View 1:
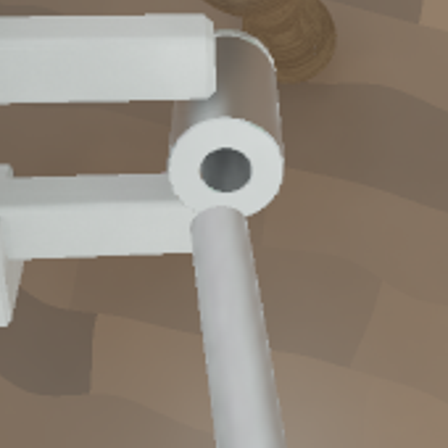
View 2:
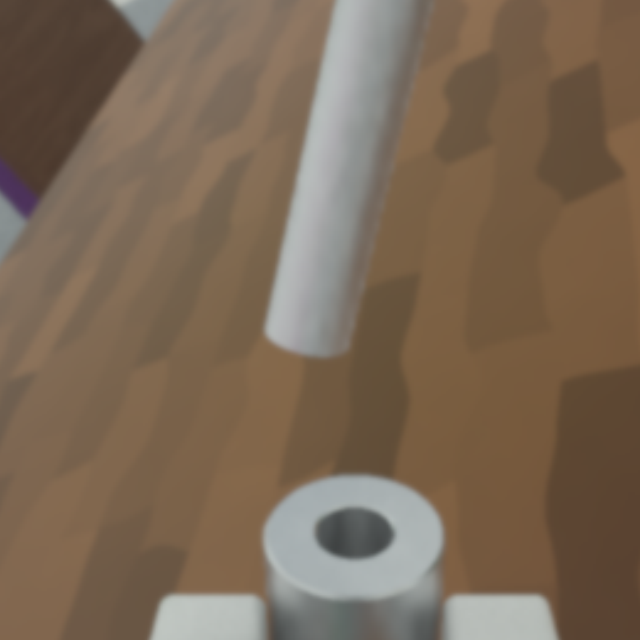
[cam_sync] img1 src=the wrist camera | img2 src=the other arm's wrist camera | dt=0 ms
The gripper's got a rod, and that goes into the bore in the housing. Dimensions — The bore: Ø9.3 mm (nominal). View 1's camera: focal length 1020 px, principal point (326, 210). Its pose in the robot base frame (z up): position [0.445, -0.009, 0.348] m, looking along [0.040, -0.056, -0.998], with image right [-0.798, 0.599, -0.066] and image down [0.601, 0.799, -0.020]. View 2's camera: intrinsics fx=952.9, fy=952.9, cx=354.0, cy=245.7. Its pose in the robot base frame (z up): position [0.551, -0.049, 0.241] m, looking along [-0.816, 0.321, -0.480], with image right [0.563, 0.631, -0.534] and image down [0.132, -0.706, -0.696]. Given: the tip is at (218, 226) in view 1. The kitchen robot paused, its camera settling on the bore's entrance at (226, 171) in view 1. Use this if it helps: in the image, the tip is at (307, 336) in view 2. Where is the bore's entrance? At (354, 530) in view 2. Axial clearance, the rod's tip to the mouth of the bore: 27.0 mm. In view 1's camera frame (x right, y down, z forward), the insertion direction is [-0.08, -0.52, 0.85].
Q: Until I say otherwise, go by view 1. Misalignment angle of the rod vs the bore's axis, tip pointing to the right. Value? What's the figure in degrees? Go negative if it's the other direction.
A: -7
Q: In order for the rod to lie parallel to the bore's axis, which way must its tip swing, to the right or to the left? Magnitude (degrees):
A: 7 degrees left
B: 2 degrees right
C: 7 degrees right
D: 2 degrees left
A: C
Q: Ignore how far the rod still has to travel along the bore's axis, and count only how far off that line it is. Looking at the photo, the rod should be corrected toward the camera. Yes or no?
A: No
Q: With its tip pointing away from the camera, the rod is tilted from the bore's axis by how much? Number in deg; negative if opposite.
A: -13
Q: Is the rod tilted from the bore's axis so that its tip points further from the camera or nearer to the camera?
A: nearer
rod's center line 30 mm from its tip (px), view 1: (241, 379)
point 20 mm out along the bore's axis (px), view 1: (226, 230)
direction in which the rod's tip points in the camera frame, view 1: [-0.18, -0.69, 0.70]
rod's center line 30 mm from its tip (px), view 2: (371, 58)
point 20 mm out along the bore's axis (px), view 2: (355, 387)
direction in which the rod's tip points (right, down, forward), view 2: [-0.22, 0.93, 0.30]
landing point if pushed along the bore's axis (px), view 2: (310, 536)
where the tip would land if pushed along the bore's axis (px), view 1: (219, 146)
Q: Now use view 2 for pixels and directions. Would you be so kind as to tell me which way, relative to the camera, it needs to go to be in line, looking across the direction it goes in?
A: Away from the camera
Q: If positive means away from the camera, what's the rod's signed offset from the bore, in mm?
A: -0.9 mm
